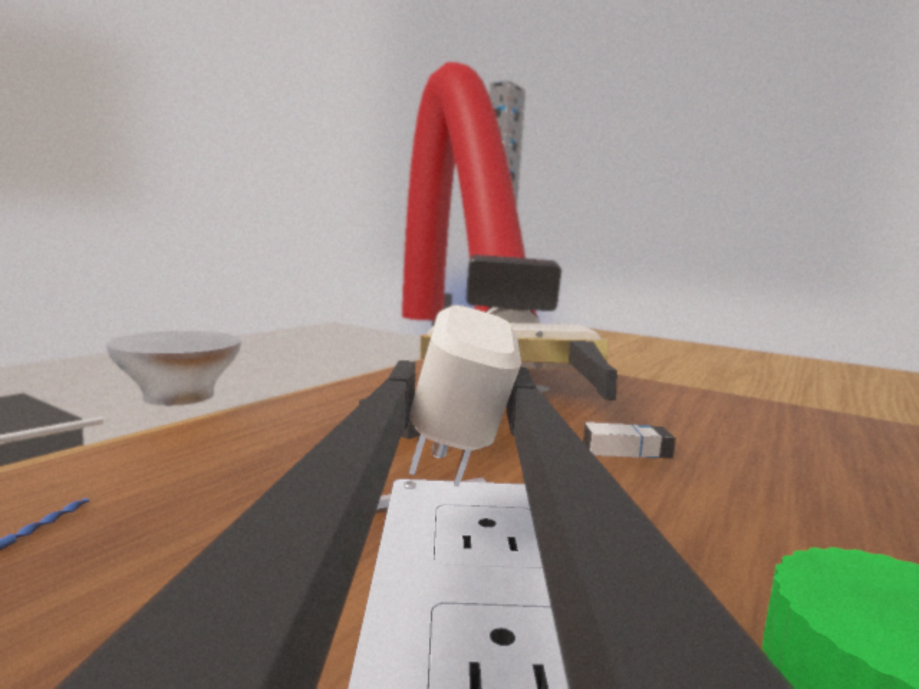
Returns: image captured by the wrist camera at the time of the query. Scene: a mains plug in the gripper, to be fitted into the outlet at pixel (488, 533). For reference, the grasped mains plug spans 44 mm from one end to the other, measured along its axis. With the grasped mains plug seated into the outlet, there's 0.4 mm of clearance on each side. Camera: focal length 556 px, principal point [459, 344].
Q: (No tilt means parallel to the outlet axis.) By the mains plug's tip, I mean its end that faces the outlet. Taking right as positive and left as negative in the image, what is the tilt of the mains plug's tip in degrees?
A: -13°
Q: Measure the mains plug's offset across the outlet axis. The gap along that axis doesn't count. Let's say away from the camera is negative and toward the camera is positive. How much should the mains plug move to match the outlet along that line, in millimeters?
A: +4.3 mm
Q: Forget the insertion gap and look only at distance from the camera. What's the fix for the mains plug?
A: Move it toward the camera.
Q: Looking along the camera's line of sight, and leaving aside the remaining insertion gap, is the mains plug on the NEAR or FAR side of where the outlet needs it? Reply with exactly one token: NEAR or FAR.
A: FAR
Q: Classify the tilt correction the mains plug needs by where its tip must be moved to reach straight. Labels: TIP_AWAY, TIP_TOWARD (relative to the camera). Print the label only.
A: TIP_TOWARD
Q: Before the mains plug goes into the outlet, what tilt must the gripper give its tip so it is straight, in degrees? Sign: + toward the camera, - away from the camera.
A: +9°
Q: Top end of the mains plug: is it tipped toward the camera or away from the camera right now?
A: toward
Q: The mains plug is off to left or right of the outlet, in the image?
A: Left
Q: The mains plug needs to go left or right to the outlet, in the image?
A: Right
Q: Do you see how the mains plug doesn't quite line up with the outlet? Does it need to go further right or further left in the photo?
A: It needs to go further right.
